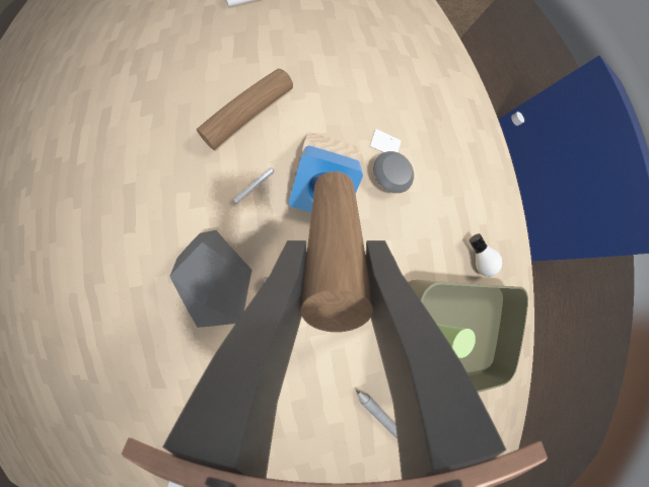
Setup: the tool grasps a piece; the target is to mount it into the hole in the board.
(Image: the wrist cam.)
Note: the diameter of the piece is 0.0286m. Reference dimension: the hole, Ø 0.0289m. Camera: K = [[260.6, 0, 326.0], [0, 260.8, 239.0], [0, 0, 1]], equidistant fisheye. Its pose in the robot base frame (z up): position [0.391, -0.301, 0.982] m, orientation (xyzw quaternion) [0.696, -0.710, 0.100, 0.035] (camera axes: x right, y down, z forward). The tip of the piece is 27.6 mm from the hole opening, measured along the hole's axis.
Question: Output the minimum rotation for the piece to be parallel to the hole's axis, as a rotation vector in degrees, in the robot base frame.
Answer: [-1, 0, 0]
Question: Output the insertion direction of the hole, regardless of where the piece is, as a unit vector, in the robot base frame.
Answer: [0.68, -0.19, -0.71]
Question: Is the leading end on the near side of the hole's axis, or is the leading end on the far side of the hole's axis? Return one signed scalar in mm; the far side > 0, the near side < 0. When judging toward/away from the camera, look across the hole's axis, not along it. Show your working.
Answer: Leading end at (334, 189), hole at (325, 189)
Gap along the axis ≈ 27.6 mm
Pushed straight in, it lands at (334, 174)
Its miss has a component of 15.8 px to the near side
Scale that way ≈ 1.1 px/mm
Offset = 15.8 / 1.1 = 14.4 mm
Answer: -14.4
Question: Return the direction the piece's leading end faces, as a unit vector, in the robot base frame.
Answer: [0.68, -0.17, -0.72]
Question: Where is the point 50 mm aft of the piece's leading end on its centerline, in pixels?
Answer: (335, 230)
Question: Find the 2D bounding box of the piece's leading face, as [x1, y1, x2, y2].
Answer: [314, 171, 354, 206]
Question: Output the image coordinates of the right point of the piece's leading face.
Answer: (354, 190)
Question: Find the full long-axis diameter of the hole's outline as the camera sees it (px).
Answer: 34 px
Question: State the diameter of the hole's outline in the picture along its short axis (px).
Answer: 30 px
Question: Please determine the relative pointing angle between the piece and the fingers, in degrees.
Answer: 11 deg
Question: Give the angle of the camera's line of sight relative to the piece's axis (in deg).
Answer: 27 deg
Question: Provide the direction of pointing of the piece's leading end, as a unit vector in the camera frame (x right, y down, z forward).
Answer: [0.01, -0.61, 0.79]
